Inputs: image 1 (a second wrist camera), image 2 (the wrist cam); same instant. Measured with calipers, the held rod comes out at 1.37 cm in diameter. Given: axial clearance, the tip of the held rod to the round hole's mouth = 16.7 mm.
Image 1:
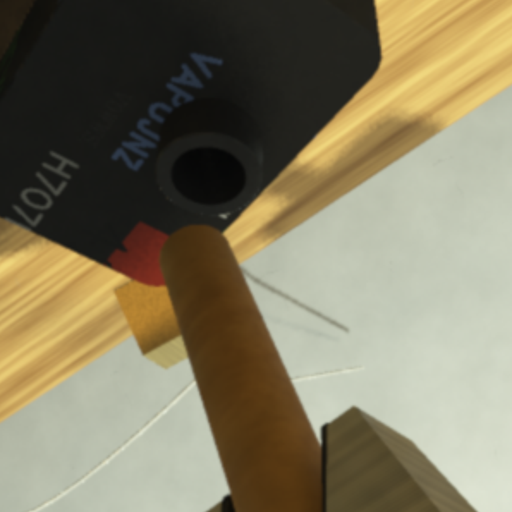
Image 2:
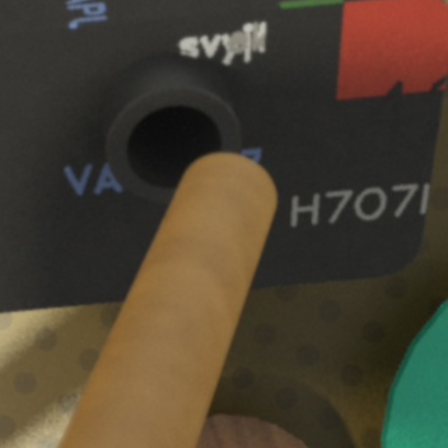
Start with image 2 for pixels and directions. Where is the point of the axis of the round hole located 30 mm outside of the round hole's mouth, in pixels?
(203, 265)
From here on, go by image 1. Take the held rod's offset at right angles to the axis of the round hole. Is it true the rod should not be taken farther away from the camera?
Yes
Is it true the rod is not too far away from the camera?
No
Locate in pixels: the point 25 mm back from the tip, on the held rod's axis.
(223, 330)
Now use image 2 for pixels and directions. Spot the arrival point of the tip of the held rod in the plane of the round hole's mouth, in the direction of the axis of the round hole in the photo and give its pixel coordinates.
(209, 135)
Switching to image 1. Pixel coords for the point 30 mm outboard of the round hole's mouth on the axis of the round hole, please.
(200, 290)
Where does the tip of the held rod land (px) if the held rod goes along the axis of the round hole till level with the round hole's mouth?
(200, 197)
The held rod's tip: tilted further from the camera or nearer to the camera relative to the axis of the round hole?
Further
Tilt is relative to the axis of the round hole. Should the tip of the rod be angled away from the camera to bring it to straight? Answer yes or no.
no
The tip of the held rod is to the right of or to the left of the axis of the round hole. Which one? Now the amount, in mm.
1.3 mm left
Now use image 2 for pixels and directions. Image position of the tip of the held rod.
(228, 196)
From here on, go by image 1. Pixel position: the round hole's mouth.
(208, 176)
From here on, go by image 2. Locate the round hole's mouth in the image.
(173, 147)
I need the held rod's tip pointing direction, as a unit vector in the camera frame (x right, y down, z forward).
[0.30, -0.60, 0.74]
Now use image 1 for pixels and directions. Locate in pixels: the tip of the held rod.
(195, 257)
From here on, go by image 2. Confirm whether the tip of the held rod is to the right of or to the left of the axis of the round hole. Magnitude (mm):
5.7 mm right
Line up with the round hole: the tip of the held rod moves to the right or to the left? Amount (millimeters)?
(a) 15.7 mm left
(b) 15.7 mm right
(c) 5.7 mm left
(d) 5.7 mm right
c
